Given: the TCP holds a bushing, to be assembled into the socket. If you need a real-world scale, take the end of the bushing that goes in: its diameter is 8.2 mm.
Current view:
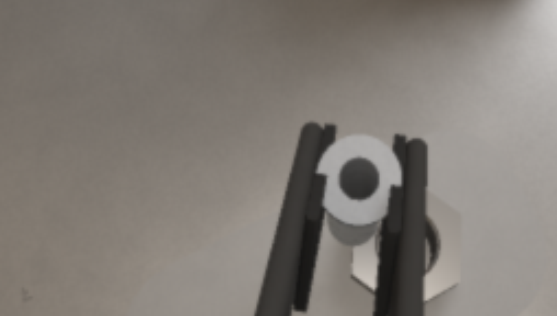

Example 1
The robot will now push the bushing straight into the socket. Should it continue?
No. Shift the bushing 9 mm right and 3 mm down in the image. Then guide it straight in.
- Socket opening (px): (407, 243)
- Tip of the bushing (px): (353, 217)
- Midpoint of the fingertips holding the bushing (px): (359, 171)
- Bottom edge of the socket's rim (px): (408, 276)
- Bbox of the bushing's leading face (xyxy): [327, 190, 379, 246]
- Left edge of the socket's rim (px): (378, 243)

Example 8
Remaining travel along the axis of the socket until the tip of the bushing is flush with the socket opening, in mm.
Hard to tell when looking along the axis: about 0 to 11 mm. A look from the side would help.
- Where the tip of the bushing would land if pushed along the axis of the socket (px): (352, 225)
